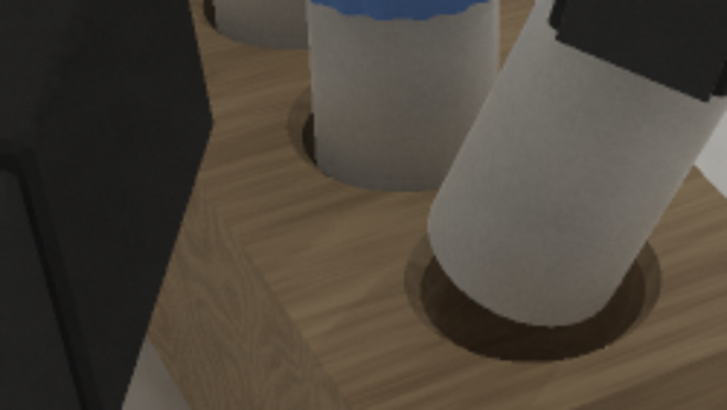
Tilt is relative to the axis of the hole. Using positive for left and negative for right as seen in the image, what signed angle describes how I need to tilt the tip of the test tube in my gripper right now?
-21°
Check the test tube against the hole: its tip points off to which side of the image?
Left
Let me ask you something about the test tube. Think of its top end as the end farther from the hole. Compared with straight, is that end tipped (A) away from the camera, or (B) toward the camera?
B
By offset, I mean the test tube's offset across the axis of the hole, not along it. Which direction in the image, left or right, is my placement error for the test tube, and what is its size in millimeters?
Left, 1.7 mm
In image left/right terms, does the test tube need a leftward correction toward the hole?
No
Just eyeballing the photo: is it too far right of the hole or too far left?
It's too far left.
